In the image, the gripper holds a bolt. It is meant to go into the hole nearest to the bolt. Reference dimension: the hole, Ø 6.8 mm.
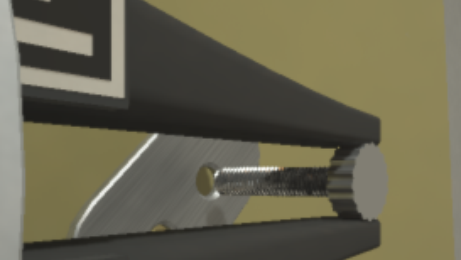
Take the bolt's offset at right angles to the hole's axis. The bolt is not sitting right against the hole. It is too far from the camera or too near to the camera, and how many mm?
Too near to the camera, by 2 mm.
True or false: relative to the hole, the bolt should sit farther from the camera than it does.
True
